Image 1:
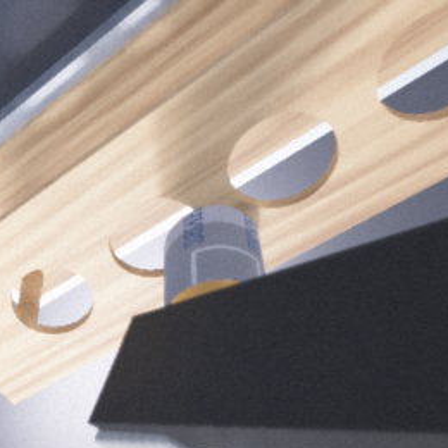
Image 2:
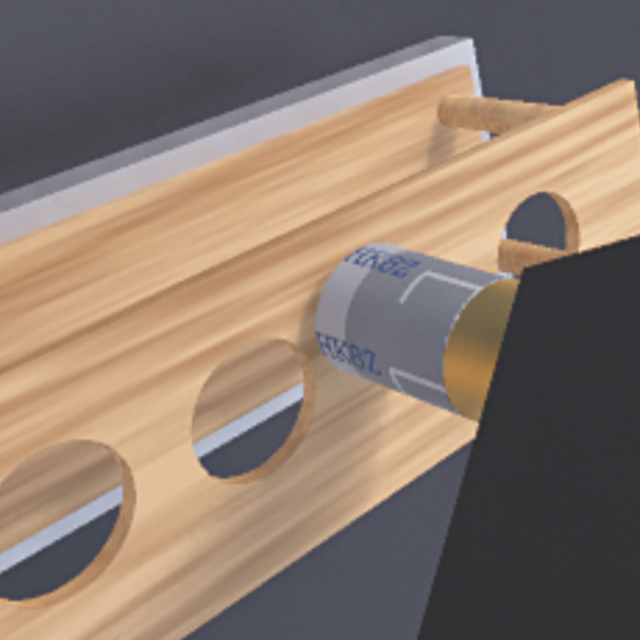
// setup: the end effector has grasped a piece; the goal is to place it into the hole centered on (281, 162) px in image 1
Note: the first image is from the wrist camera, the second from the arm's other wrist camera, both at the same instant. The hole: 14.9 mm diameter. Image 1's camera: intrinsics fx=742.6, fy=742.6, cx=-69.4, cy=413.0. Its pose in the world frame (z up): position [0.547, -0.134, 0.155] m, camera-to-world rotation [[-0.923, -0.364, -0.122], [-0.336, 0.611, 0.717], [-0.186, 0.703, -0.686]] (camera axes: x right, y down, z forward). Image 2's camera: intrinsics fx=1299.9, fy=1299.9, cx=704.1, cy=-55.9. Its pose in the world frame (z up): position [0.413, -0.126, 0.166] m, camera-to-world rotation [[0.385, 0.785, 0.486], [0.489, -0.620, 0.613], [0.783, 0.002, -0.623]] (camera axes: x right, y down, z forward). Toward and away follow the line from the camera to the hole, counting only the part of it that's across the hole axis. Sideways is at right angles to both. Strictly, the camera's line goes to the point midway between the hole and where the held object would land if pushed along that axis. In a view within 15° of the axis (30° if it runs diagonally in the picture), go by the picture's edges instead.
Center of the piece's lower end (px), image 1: [210, 245]
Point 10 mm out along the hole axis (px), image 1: [291, 197]
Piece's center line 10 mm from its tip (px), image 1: [213, 279]
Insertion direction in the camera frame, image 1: [0.19, -0.70, 0.69]
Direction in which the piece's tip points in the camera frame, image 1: [0.22, -0.68, 0.70]
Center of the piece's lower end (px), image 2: [367, 306]
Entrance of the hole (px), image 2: [257, 410]
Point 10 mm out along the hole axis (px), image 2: [313, 432]
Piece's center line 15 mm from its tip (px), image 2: [458, 336]
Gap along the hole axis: 1.5 mm
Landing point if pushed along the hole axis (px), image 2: [359, 304]
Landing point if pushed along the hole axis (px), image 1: [210, 240]
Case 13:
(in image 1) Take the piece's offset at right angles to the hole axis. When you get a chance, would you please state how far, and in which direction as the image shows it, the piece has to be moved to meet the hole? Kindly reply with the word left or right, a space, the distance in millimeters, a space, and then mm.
right 11.9 mm
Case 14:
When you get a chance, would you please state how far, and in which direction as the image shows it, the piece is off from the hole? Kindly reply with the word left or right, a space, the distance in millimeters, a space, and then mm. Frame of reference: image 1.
left 11.9 mm
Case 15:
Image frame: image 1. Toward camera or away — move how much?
9.7 mm toward the camera.
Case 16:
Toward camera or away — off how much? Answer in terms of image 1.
9.7 mm away from the camera.
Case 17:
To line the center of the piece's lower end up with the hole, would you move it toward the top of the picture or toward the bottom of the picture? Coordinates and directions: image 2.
Down
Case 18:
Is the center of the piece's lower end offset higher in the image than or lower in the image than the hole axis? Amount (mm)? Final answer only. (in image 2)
Higher, 13.5 mm
